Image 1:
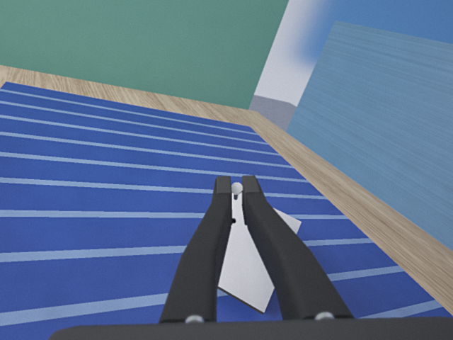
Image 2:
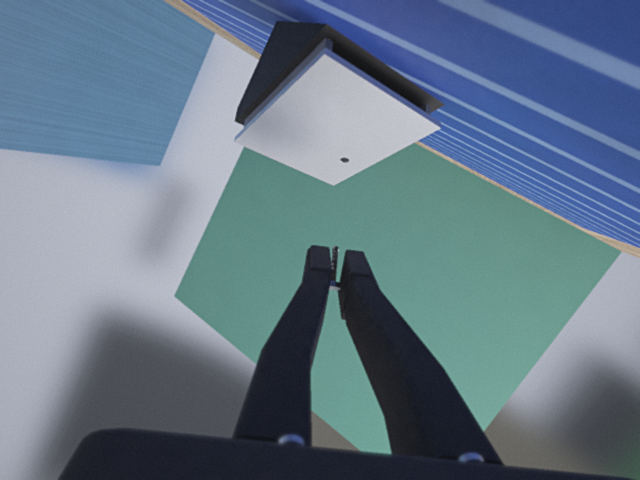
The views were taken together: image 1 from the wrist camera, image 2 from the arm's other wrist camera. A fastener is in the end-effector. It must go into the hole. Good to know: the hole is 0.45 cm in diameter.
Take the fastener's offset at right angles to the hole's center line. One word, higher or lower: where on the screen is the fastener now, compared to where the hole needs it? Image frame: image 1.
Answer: higher

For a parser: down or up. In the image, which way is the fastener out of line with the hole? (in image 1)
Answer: up
